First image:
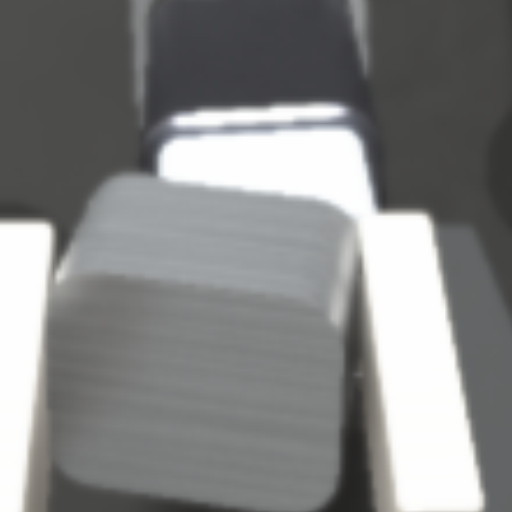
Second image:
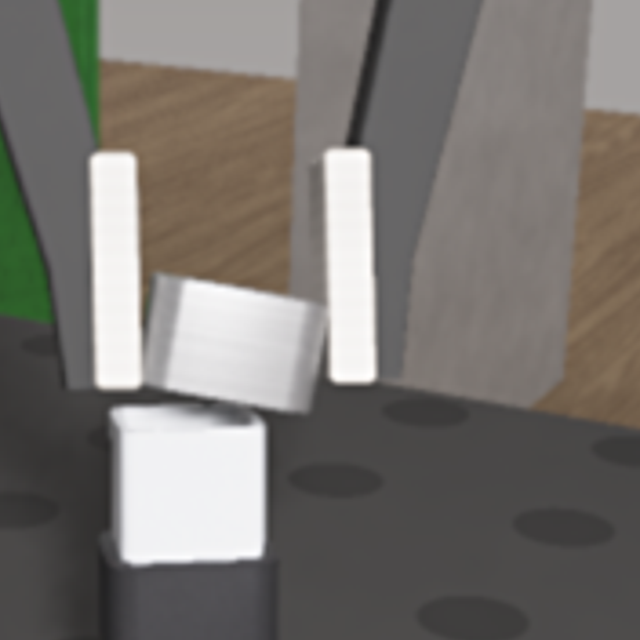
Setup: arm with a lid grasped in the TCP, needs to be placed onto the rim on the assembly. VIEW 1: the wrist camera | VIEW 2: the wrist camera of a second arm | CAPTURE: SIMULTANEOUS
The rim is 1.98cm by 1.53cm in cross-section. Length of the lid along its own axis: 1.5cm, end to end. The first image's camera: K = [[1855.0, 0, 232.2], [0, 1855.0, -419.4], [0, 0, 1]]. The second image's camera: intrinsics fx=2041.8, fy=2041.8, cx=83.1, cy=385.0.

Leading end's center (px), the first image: (224, 284)
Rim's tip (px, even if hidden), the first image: (271, 300)
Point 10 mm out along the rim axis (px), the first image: (276, 359)
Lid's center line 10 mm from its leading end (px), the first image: (201, 356)
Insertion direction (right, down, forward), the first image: [-0.02, -0.10, 0.99]
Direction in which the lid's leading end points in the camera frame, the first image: [0.18, -0.22, 0.96]
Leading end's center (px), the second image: (219, 394)
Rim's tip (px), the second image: (186, 417)
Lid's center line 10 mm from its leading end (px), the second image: (232, 322)
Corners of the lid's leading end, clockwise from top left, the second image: (131, 373), (295, 403), (313, 416), (137, 384)
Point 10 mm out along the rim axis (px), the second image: (186, 347)
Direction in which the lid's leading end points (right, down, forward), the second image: [-0.18, 0.98, 0.08]
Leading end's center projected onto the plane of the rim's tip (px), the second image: (219, 422)
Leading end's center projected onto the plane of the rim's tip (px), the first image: (223, 262)

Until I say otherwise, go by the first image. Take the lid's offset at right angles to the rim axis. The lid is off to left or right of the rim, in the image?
Left

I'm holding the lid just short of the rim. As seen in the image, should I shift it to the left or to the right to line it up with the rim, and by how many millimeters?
To the right, 4.0 mm

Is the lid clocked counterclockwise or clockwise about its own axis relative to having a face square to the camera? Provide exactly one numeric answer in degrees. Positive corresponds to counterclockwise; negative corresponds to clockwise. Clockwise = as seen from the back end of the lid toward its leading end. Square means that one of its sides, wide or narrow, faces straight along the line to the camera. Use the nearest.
14

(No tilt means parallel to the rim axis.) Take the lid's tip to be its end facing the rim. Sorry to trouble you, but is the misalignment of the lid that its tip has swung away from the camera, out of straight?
No

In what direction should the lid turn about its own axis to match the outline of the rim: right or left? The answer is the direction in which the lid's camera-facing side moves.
Left

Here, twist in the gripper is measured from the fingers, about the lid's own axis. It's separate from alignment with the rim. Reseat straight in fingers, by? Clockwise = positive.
-2°

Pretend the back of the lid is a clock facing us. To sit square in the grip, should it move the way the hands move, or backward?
It should move backward, 2°.

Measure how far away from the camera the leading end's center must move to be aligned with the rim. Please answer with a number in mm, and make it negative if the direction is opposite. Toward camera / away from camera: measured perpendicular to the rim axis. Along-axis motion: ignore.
3.8

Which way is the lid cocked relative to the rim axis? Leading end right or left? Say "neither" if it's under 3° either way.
Right
